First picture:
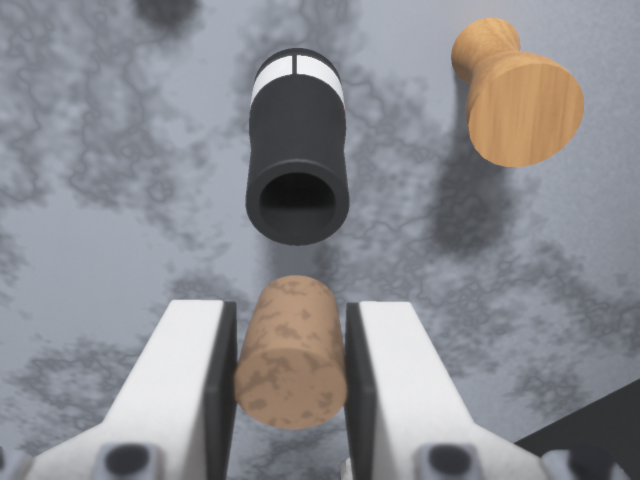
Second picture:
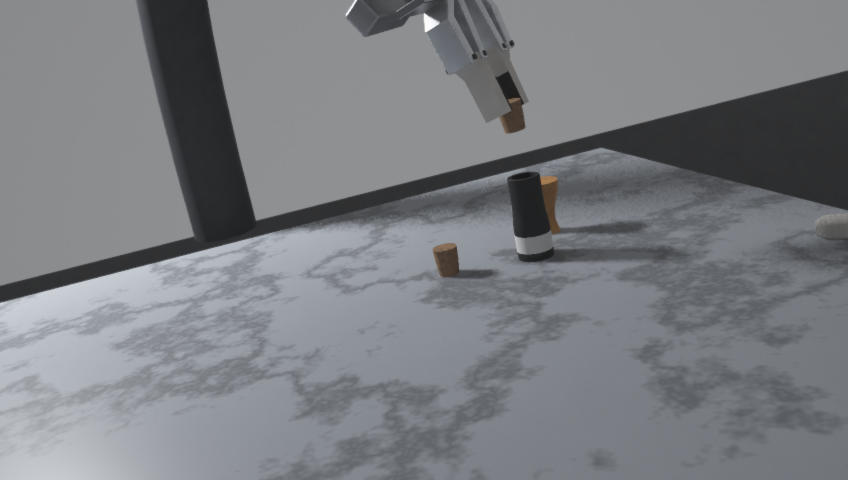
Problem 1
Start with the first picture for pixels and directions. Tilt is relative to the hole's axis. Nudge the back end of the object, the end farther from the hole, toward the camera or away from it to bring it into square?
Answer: Away from it
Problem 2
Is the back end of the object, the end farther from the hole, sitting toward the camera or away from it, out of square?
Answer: Toward the camera
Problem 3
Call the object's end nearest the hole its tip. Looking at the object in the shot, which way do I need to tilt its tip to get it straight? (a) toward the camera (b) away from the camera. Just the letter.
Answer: a
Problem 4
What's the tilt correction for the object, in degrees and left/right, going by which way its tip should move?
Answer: 3° left
